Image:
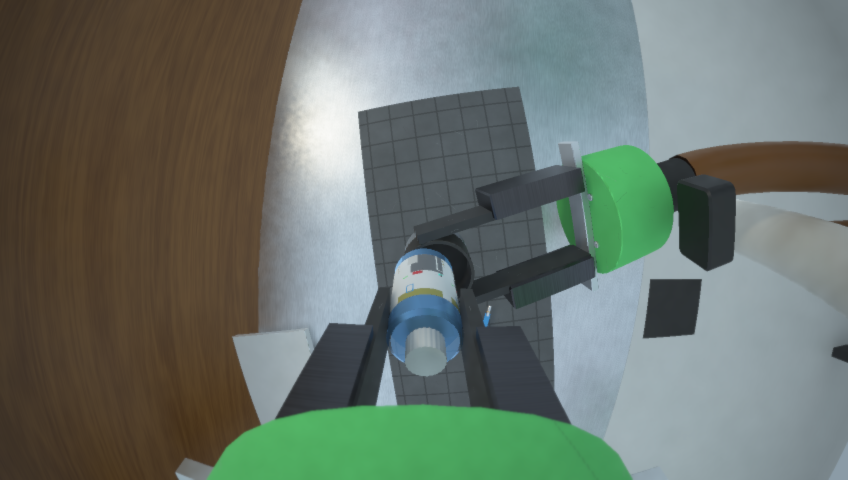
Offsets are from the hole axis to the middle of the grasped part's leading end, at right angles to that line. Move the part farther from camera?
Yes
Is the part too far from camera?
No
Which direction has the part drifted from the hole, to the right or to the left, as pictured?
It has drifted to the left.
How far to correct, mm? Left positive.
-8.3 mm
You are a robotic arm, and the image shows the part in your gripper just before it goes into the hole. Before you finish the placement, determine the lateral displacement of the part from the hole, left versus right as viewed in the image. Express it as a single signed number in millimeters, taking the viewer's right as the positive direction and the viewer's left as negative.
-8.3 mm
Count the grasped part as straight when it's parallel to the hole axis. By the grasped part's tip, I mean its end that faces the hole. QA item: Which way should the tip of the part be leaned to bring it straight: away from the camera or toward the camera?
The tip should be leaned 6° away from the camera.
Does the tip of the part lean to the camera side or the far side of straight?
It leans to the camera side, by 6°.
